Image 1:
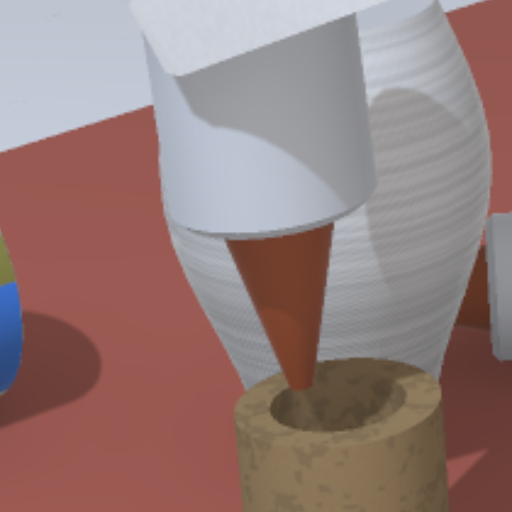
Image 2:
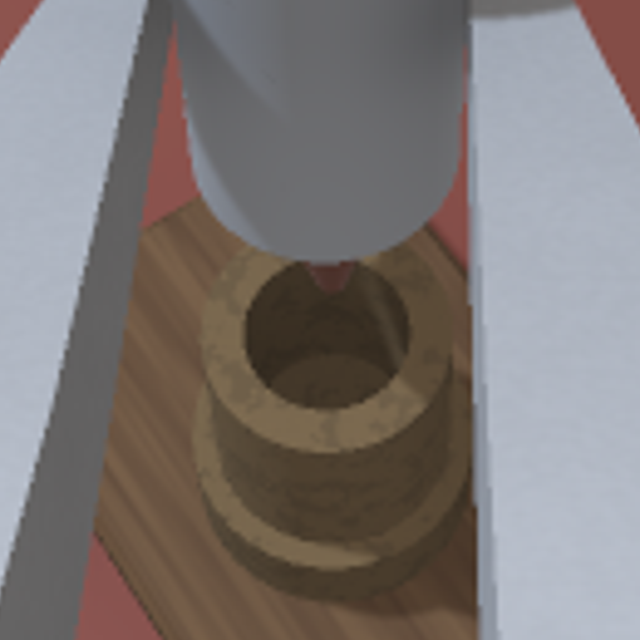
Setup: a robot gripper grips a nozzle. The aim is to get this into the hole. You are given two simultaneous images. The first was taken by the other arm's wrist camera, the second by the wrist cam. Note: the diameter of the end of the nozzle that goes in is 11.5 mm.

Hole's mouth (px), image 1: [338, 401]
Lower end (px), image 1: [301, 385]
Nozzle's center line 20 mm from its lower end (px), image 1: [273, 190]
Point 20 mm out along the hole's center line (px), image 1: [322, 205]
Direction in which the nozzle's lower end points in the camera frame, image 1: [0.08, 0.96, 0.27]
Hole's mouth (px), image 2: [326, 331]
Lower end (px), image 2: [331, 279]
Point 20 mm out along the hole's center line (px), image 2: [319, 210]
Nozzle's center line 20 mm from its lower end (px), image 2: [325, 140]
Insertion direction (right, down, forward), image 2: [0.04, 0.58, 0.81]
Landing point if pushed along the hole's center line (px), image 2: [331, 286]
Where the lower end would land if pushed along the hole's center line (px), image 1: [302, 396]

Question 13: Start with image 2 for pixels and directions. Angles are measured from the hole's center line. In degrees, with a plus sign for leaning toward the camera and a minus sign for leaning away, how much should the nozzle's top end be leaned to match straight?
+3.3°

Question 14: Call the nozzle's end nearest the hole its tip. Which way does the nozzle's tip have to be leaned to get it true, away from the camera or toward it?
Away

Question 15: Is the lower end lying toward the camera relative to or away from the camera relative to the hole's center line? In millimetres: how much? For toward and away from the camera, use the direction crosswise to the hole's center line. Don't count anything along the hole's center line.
4 mm away
